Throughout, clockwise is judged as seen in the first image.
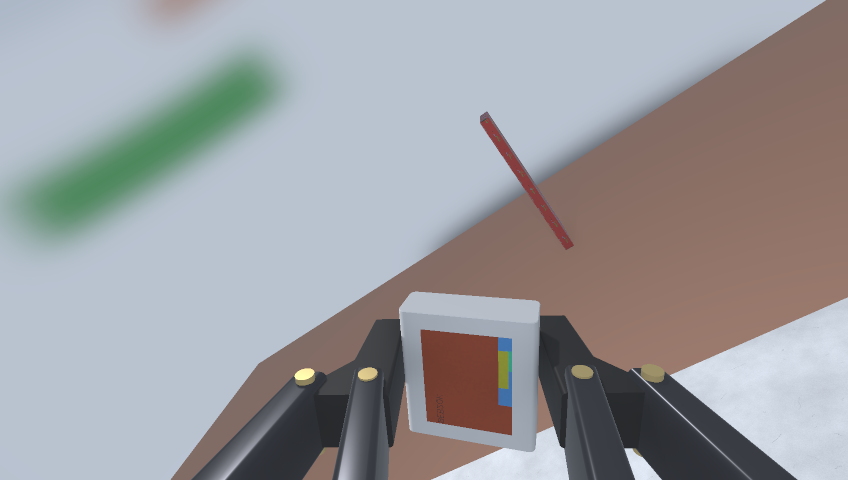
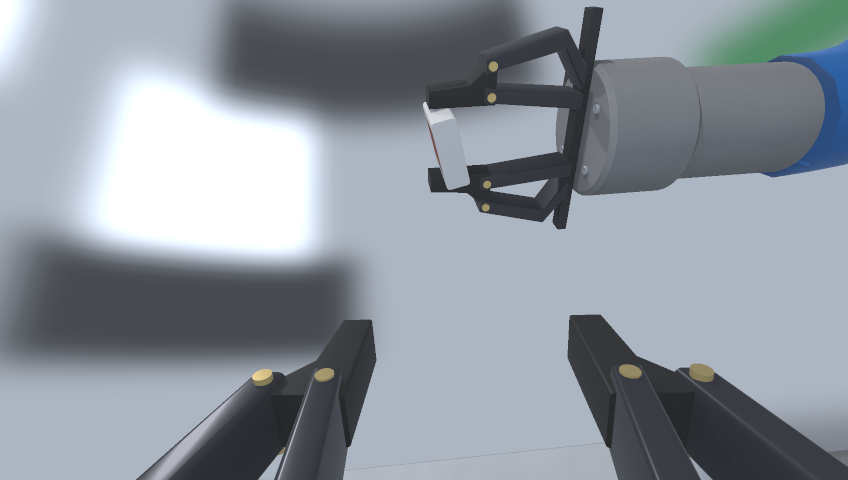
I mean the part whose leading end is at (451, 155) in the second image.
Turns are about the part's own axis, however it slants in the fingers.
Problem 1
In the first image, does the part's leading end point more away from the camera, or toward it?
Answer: away
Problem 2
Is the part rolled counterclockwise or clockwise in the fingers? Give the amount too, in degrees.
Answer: clockwise, 13°
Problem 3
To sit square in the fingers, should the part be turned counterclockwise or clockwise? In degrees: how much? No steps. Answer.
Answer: counterclockwise, 13°
